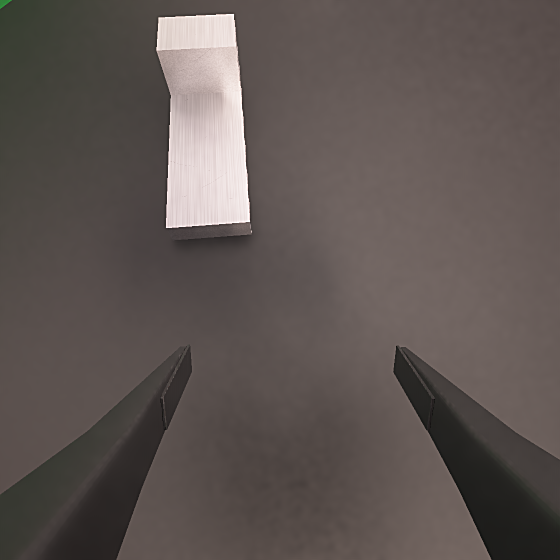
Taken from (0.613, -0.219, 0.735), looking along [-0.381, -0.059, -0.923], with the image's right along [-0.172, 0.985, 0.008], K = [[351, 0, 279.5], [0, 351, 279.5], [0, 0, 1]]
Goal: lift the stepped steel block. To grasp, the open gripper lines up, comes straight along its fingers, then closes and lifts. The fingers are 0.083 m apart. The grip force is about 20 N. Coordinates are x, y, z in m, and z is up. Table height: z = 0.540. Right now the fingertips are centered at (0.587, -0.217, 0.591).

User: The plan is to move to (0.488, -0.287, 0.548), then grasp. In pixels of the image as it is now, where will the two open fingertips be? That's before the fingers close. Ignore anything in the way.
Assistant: (140, 196) and (270, 197)

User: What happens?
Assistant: It swings in the fingers, since they grip too far from its center of mass.
